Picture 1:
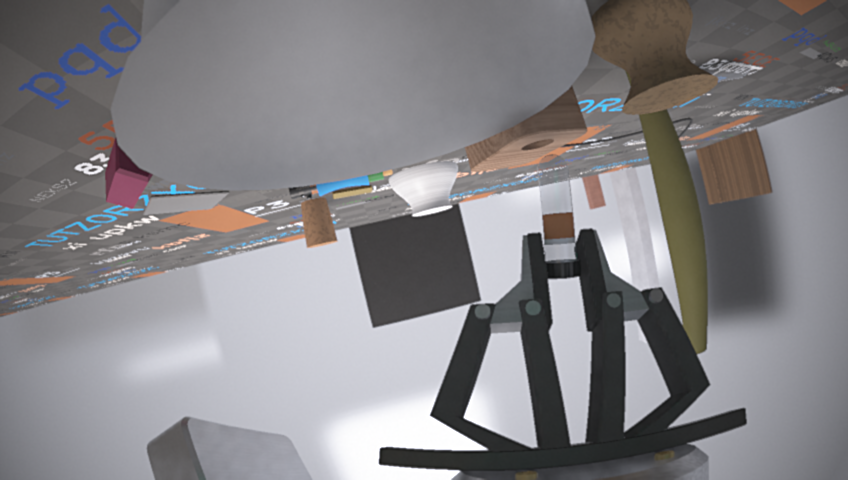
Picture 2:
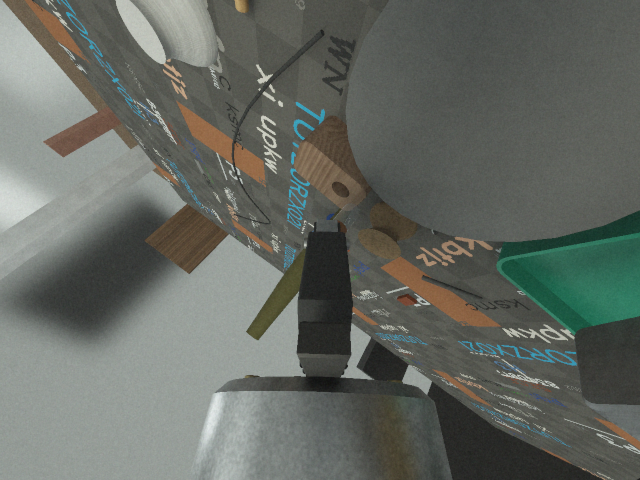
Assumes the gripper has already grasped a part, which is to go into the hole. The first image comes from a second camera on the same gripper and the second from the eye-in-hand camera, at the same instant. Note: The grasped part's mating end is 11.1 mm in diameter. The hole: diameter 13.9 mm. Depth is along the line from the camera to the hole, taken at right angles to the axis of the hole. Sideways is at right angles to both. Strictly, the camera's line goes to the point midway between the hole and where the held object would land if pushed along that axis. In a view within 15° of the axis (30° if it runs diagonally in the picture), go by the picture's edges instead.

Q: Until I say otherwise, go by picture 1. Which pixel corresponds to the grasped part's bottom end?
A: (551, 154)
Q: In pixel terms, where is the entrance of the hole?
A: (537, 144)
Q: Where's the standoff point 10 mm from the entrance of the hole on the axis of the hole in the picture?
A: (544, 169)
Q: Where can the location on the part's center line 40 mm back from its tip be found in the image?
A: (561, 269)
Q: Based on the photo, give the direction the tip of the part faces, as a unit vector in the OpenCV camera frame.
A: [-0.07, -1.00, 0.02]
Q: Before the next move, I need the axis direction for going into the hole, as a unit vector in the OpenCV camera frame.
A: [-0.23, -0.97, 0.04]
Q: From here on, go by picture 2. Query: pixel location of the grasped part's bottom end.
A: (354, 207)
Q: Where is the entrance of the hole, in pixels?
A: (340, 189)
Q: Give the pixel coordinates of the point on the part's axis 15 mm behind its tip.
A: (343, 221)
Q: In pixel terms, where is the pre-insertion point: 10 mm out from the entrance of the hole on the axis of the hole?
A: (332, 199)
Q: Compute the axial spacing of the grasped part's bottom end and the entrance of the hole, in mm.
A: 7.8 mm
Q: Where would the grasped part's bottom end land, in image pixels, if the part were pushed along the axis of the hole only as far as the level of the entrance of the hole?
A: (360, 199)
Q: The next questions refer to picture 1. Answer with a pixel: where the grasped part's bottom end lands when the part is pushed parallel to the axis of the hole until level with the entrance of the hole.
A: (544, 134)
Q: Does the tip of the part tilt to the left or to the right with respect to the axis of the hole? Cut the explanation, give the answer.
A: Right
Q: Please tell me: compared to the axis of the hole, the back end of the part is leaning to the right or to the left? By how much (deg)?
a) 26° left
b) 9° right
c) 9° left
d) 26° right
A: c
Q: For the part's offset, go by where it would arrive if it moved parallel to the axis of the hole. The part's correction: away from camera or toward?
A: Away from the camera.
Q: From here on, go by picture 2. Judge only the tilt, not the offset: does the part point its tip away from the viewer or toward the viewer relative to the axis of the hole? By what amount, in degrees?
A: Away, 9°
